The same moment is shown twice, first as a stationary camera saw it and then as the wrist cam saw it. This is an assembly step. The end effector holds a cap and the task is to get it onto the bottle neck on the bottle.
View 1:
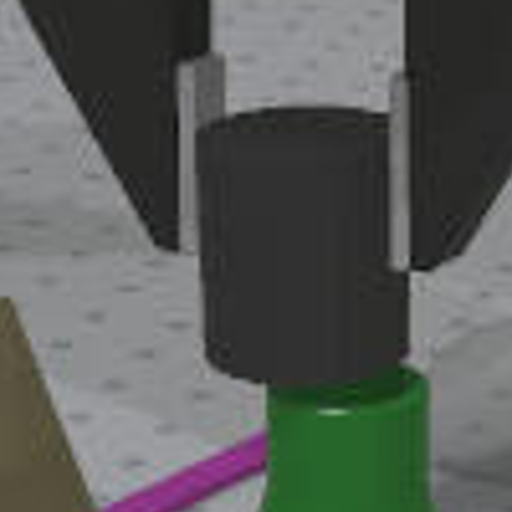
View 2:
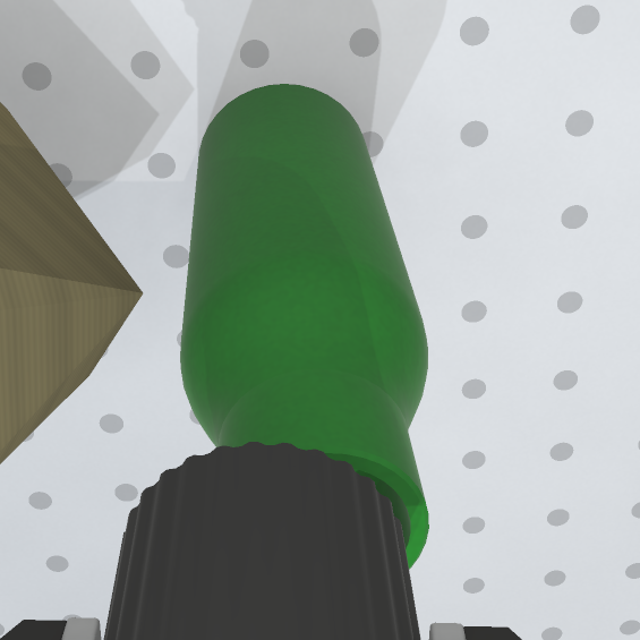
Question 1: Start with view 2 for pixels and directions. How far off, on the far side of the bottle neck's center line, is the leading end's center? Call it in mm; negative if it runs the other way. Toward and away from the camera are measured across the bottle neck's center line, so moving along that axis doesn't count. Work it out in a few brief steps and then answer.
View 2: leading end at (263, 552), bottle neck at (323, 533)
View 1: leading end at (307, 351), bottle neck at (347, 382)
Let g be the gap along the axis, d the offset away from view 2's camera, and s the offset to the right in view 2
s ≈ -5.2 mm
In view 2 it looks 1.0 mm out along the axis: 0.71 g + 0.71 d + 0.03 s = 1.0
In view 1 it looks 3.5 mm out along the axis: 0.93 g - 0.34 d - 0.12 s = 3.5
Solving: g = 2.7 mm, d = -1.1 mm
Answer: -1.1
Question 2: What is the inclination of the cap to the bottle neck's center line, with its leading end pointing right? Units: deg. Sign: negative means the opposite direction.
+2
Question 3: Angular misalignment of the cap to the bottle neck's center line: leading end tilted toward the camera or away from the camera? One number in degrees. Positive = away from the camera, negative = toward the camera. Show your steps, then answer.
If it were straight, the cap would be seen about 46° from end-on
It's seen about 46° from end-on
Its tail end leans 46 - 46 = 0°
Answer: 0
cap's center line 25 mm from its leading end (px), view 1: (299, 142)
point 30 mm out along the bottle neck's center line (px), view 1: (346, 129)
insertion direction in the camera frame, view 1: [0.04, 0.95, 0.32]
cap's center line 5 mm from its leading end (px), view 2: (263, 600)
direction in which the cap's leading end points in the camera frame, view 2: [0.01, -0.45, 0.89]
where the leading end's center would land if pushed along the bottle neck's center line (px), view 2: (262, 529)
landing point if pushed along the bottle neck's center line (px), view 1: (307, 373)
